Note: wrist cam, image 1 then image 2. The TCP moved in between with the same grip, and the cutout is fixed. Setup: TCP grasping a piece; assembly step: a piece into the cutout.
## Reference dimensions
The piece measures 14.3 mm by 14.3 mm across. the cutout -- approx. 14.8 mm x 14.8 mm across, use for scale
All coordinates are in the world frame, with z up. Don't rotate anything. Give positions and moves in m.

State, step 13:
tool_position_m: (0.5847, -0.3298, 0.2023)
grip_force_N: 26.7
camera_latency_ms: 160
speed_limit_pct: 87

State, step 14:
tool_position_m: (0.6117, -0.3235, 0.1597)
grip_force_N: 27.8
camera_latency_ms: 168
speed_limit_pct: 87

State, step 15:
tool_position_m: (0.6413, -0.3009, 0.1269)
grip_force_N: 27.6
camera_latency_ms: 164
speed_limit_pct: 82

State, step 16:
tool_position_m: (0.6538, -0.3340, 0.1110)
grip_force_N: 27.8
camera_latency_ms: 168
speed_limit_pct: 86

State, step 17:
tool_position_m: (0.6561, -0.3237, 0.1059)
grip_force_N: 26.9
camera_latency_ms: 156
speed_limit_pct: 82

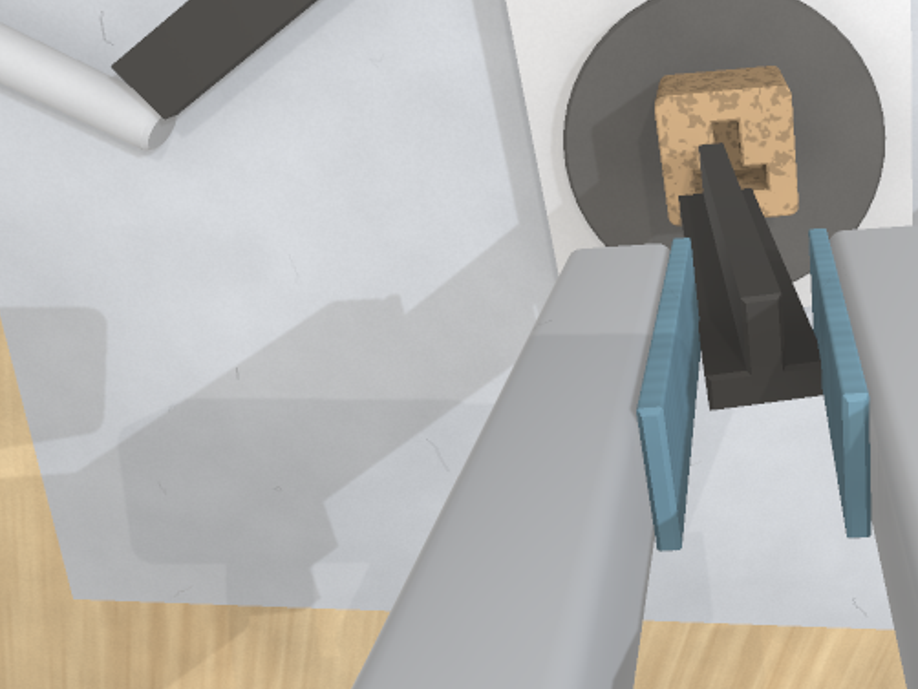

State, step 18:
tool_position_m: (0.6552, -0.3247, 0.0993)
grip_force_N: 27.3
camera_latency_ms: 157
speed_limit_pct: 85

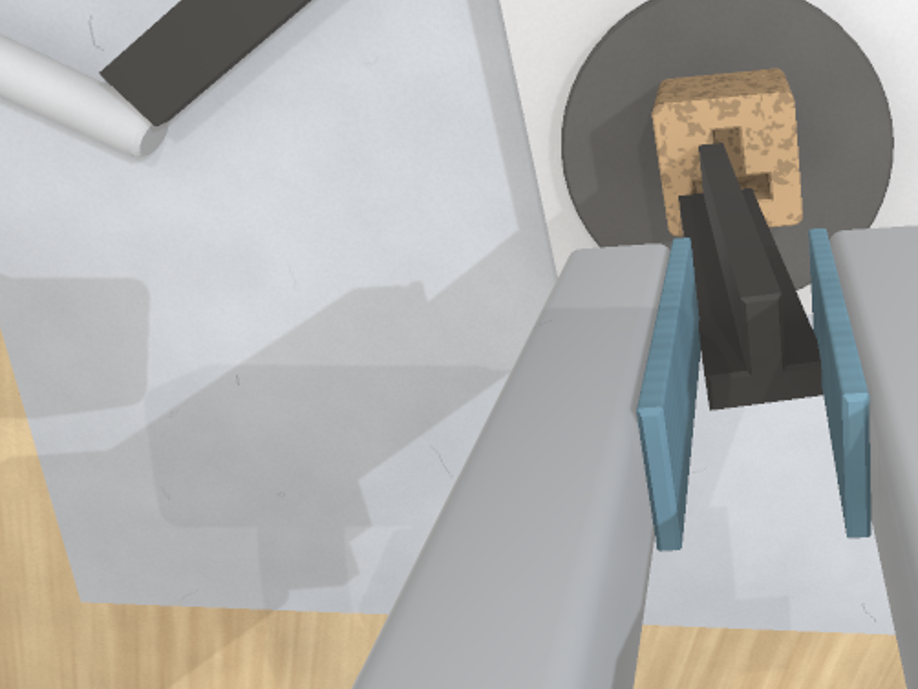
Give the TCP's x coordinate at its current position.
0.6552 m

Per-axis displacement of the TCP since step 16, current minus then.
(0.0014, 0.0093, -0.0117)

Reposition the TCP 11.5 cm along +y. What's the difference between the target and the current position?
(0.0000, 0.1150, 0.0000)
